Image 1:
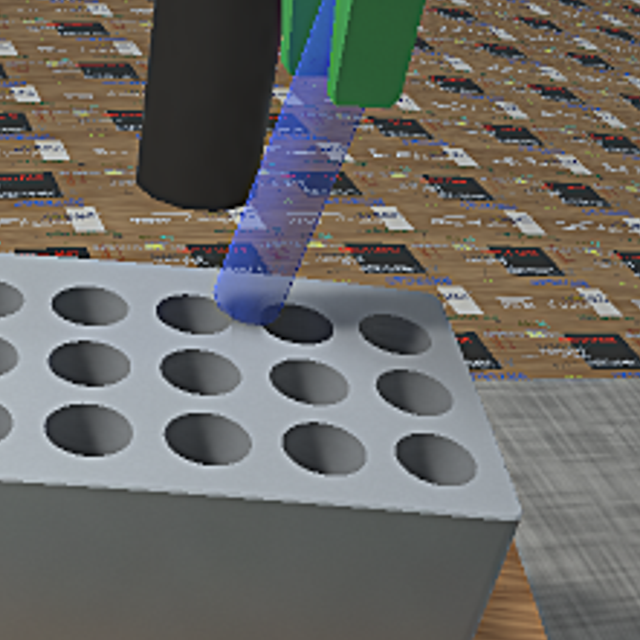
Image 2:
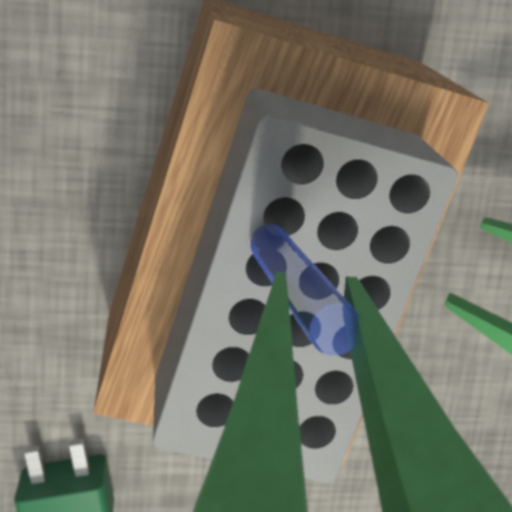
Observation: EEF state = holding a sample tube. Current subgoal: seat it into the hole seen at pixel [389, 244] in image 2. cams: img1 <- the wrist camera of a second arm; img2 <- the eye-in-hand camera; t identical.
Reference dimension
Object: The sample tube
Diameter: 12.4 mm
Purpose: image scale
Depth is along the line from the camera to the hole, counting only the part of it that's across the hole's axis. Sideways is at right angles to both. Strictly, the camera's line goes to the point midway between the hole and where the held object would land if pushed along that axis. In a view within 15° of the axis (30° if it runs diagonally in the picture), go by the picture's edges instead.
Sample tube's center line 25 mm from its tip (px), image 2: (287, 266)
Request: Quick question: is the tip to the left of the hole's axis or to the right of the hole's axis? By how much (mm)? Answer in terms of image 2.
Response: 35.2 mm left
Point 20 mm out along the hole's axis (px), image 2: (408, 273)
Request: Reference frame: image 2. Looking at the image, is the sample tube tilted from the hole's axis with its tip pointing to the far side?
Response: Yes
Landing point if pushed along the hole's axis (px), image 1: (243, 311)
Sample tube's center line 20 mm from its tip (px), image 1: (281, 213)
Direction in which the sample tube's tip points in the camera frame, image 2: [-0.18, -0.10, 0.98]
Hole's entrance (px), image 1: (324, 448)
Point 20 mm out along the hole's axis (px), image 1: (350, 340)
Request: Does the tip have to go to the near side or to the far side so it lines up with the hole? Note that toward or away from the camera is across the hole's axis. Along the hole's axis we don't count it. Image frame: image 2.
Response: Far side
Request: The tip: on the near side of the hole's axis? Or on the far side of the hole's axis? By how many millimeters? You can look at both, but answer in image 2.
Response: 19.8 mm to the near side
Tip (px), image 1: (244, 306)
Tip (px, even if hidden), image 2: (268, 242)
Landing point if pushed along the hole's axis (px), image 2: (268, 241)
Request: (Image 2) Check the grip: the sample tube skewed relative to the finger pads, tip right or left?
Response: Left
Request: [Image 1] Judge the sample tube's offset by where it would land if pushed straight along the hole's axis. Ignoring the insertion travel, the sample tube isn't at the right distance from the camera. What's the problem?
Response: It's too far from the camera.
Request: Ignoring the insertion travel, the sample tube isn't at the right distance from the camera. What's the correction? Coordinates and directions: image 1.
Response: Bring it closer to the camera.
